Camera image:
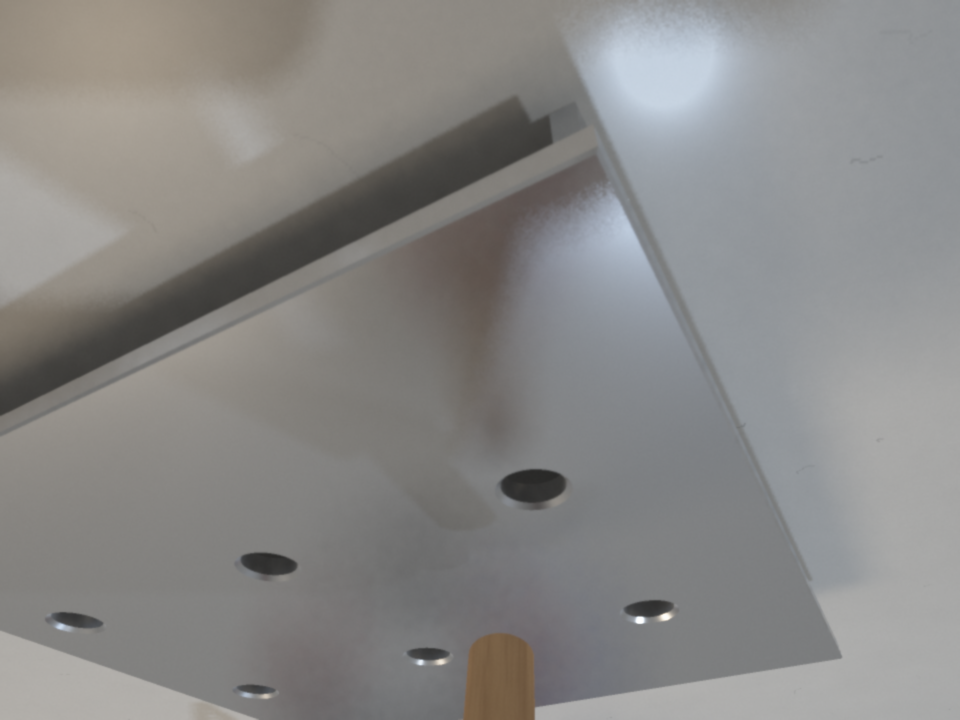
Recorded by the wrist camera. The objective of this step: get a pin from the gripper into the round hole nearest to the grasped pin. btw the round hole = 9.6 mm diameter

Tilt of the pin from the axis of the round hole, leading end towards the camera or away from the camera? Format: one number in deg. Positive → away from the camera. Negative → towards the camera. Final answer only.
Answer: 21

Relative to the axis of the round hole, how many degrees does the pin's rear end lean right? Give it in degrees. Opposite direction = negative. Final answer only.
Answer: -2

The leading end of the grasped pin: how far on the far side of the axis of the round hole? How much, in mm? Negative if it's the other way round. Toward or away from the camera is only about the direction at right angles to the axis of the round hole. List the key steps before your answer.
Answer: Leading end at (501, 653), round hole at (533, 490)
Gap along the axis ≈ 17.6 mm
Pushed straight in, it lands at (498, 540)
Its miss has a component of 48.9 px away from the camera
Scale that way ≈ 3.28 px/mm
Offset = 48.9 / 3.28 = 14.9 mm
Final answer: 14.9

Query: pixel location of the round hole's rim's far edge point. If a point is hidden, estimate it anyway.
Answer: (533, 507)

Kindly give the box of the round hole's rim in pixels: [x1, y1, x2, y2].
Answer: [500, 472, 567, 507]

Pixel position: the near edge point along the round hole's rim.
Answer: (533, 472)

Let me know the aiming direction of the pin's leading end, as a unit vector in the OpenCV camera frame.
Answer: [0.05, -0.44, 0.89]
